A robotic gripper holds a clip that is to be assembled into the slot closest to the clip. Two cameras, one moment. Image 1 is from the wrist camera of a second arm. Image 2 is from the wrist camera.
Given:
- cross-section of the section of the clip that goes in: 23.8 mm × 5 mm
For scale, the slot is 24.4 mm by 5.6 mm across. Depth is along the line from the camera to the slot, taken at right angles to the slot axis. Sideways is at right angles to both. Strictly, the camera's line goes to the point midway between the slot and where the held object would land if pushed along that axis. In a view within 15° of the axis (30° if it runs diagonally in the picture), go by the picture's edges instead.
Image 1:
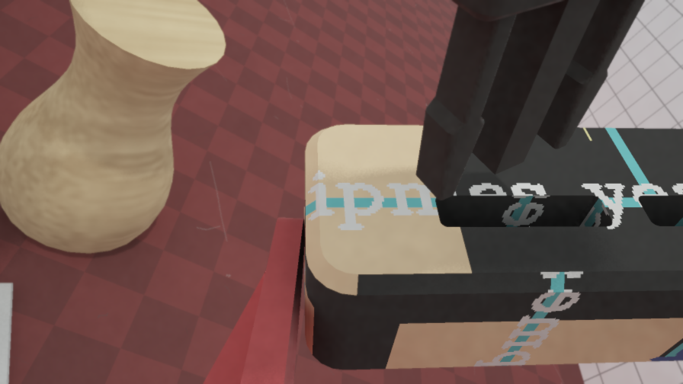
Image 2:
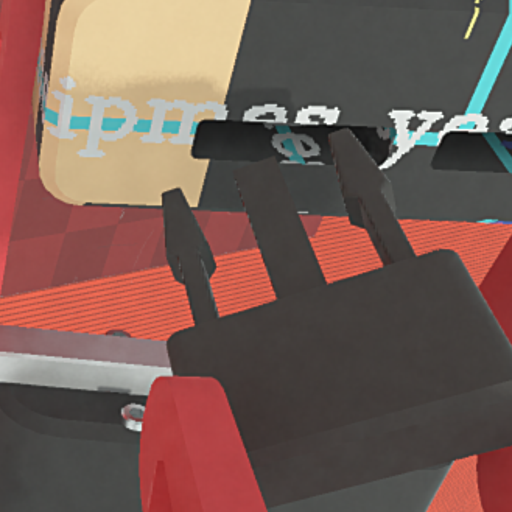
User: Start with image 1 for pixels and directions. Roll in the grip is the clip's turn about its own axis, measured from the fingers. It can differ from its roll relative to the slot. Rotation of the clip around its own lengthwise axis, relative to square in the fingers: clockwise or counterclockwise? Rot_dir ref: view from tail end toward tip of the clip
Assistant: counterclockwise

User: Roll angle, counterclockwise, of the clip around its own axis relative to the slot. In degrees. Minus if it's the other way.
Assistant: 27

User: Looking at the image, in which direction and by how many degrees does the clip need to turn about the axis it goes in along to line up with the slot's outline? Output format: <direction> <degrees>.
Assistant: clockwise 27
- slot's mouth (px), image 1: (523, 210)
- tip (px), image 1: (494, 158)
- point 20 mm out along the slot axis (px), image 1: (584, 95)
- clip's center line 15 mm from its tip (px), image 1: (536, 54)
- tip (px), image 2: (257, 177)
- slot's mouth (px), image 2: (292, 143)
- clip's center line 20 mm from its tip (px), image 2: (301, 291)
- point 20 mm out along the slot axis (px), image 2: (338, 244)
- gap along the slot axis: 9 mm
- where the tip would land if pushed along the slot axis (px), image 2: (240, 134)
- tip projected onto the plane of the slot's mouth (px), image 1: (475, 205)
